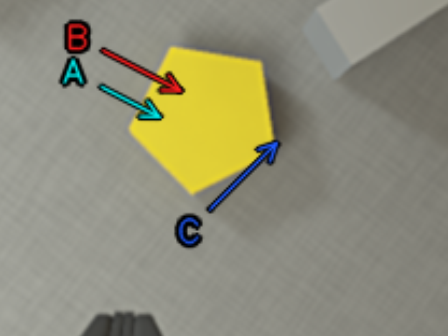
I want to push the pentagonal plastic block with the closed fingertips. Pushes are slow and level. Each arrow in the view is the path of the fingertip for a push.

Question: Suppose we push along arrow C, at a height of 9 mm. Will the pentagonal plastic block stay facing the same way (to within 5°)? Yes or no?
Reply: No
